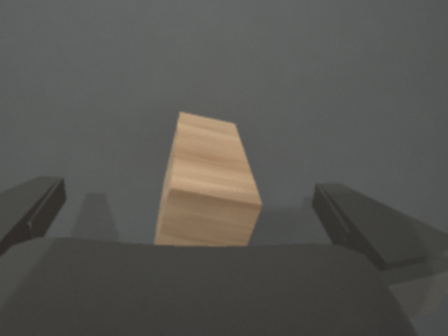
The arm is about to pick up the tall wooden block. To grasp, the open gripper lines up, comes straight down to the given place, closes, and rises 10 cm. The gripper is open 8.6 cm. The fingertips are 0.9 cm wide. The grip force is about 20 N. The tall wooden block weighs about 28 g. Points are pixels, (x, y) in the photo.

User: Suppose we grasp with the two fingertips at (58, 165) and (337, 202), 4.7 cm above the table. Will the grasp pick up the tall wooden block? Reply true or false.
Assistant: true
